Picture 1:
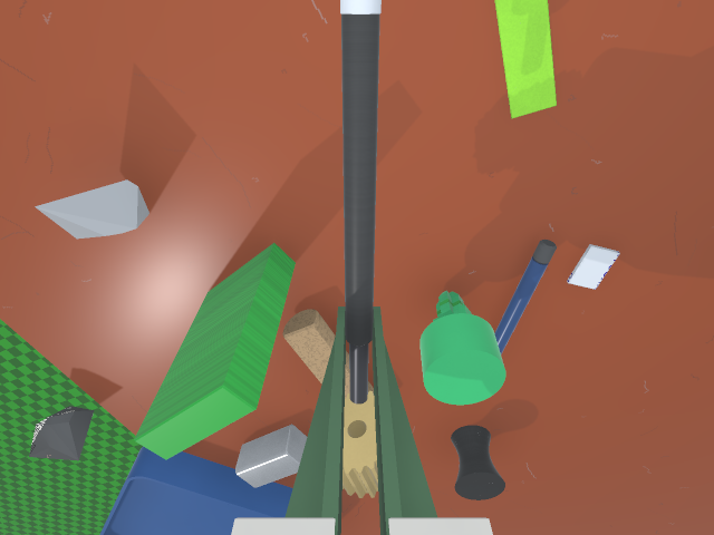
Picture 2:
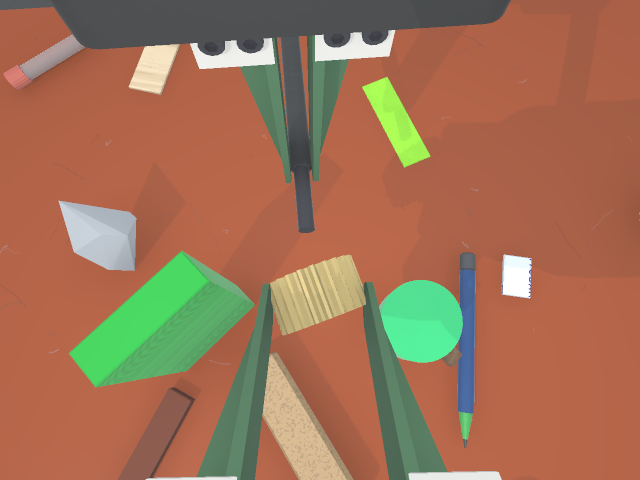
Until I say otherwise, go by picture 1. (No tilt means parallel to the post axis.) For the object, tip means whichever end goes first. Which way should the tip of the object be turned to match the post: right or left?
Right
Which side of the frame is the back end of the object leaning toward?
Right
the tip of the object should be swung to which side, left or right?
right
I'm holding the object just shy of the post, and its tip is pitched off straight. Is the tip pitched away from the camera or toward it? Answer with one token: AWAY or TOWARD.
TOWARD
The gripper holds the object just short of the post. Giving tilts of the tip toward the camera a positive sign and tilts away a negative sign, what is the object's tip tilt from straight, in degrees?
+8.9°
